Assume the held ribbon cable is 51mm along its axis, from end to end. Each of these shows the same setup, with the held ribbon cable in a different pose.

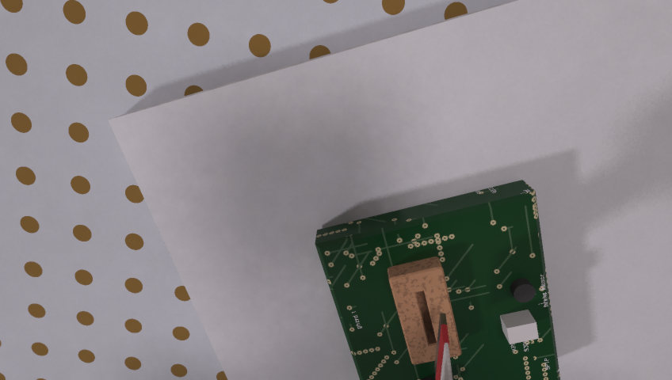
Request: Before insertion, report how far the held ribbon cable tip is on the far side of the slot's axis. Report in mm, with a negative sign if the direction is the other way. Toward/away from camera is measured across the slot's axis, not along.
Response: 2
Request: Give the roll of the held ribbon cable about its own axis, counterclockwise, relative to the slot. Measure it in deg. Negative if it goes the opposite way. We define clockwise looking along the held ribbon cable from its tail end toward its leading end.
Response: -16
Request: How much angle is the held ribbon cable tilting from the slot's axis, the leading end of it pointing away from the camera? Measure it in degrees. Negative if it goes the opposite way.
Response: 4
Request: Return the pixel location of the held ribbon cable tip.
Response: (439, 340)
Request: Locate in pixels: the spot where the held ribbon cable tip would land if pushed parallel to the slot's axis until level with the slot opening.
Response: (434, 323)
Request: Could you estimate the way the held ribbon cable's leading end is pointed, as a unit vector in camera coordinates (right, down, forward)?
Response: [0.16, -0.32, 0.93]
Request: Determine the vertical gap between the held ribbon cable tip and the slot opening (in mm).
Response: 6 mm

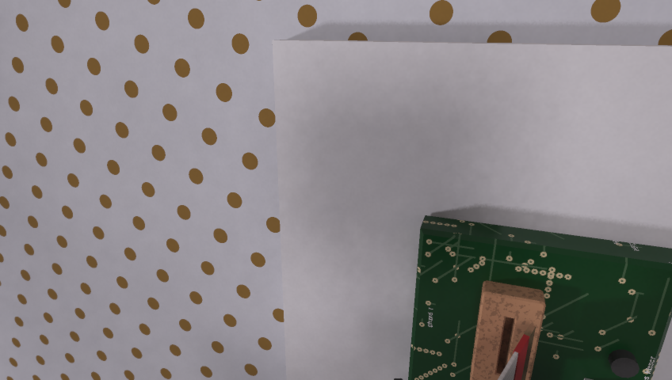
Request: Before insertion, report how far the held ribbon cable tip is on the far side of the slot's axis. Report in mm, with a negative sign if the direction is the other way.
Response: 0
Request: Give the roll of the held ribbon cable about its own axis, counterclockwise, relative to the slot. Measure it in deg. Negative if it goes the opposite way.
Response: 0
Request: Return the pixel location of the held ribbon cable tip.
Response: (527, 352)
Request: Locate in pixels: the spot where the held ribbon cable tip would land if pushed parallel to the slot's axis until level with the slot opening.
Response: (527, 347)
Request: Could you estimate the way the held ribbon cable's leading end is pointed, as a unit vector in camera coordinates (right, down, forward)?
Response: [0.63, -0.30, 0.71]
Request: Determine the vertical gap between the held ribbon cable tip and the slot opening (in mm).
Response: 2 mm

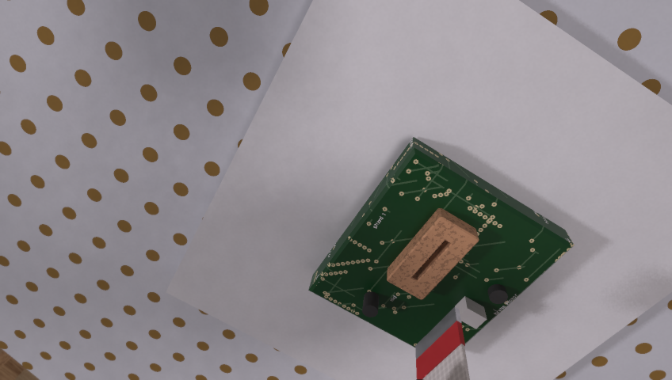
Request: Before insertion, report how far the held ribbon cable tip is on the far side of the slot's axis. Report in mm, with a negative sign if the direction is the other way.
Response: 0
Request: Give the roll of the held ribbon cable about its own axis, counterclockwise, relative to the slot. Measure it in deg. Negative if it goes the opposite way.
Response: 0
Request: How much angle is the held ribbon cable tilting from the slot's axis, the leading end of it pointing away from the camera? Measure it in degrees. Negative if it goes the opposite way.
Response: 0
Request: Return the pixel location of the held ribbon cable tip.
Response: (436, 328)
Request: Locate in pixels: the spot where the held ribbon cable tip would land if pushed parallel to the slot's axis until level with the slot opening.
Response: (430, 260)
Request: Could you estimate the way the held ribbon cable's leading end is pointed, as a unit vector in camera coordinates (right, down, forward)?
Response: [0.13, -0.46, 0.88]
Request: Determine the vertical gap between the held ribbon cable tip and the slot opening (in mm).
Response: 25 mm

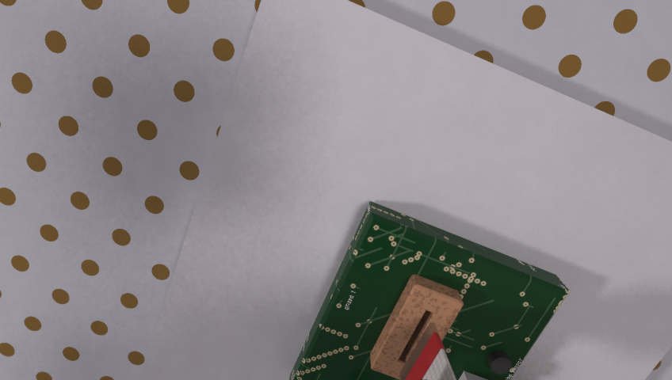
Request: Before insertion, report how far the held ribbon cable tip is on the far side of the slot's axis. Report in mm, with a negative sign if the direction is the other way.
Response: 0
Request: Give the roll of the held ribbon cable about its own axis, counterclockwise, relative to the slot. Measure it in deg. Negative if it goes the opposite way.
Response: -4
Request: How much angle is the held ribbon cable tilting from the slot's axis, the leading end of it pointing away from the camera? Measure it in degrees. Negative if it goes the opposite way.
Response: 5
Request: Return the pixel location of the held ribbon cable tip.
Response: (416, 348)
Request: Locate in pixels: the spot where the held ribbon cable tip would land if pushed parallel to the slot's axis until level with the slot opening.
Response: (414, 337)
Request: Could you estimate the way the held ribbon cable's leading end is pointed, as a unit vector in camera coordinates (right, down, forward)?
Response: [0.01, -0.22, 0.98]
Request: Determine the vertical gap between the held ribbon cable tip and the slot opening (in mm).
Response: 4 mm

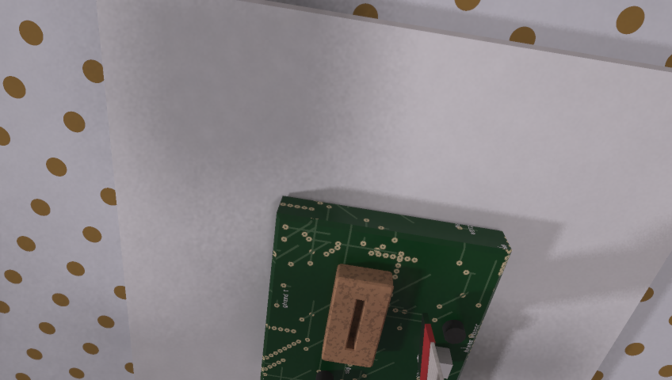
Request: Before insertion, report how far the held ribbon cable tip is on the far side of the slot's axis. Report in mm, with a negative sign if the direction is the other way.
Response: 3
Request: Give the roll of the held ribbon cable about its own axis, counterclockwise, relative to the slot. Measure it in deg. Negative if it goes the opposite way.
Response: 8
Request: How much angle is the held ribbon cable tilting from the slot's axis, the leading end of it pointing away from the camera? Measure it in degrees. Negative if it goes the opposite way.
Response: 9
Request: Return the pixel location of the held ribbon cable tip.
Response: (422, 340)
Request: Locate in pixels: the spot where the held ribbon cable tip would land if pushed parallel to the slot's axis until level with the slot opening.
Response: (421, 335)
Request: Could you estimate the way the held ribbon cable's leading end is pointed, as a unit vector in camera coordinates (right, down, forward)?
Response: [0.04, -0.32, 0.95]
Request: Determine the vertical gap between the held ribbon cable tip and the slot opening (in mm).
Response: 1 mm

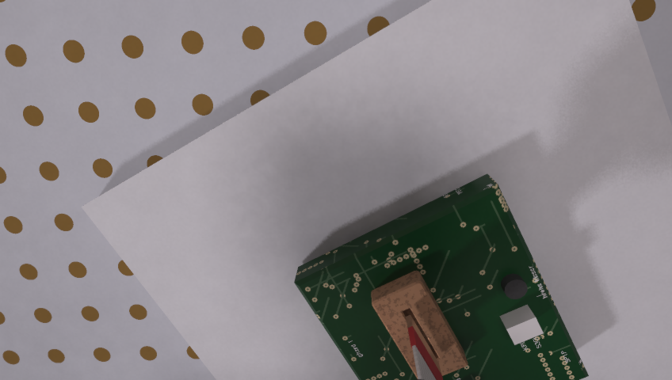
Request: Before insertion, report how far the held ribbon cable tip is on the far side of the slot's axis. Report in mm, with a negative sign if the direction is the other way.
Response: 0
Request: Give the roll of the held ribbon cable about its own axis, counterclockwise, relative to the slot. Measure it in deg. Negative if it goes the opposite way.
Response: 0
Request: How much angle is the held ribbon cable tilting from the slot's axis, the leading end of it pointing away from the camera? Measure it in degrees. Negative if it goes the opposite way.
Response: 0
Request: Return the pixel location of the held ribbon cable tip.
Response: (422, 340)
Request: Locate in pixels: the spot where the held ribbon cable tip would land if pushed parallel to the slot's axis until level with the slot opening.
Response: (421, 334)
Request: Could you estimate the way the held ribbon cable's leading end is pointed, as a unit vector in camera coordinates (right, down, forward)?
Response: [0.04, -0.32, 0.95]
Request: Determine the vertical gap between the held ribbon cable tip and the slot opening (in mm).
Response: 2 mm

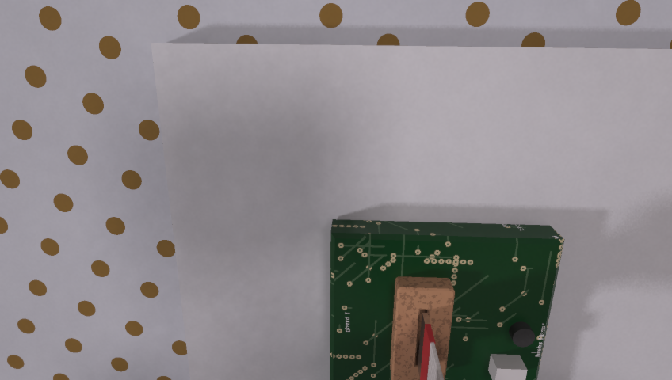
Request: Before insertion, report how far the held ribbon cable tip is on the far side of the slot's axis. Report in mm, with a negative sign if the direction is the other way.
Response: 0
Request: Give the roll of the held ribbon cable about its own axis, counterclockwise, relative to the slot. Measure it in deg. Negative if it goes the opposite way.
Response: 0
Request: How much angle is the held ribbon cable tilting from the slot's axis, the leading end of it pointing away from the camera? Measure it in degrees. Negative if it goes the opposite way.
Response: 0
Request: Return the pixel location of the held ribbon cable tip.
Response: (422, 340)
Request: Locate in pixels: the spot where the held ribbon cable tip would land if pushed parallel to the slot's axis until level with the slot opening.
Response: (422, 338)
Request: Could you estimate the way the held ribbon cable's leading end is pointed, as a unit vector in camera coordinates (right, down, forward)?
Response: [0.04, -0.32, 0.95]
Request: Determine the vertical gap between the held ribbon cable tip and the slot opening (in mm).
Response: 0 mm

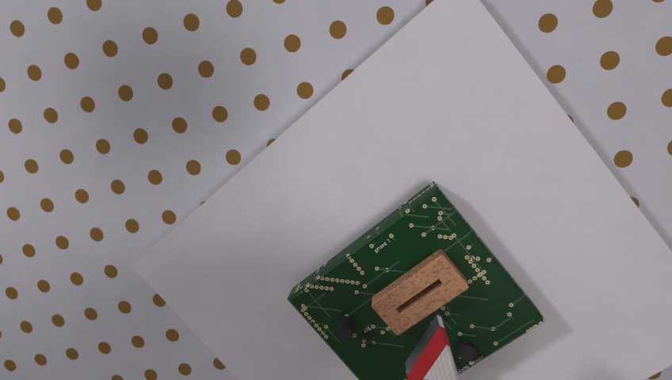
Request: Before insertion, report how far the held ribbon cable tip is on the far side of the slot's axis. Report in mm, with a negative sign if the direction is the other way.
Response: -3
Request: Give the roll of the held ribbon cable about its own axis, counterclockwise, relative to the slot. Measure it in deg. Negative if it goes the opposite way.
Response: 24
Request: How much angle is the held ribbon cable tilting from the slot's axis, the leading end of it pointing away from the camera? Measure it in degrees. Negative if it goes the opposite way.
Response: -6
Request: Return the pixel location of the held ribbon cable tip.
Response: (422, 340)
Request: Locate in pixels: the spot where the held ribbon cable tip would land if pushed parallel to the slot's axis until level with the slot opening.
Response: (416, 288)
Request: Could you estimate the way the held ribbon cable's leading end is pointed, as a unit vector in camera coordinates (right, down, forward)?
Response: [0.04, -0.32, 0.95]
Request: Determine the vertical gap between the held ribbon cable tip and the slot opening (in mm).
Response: 26 mm
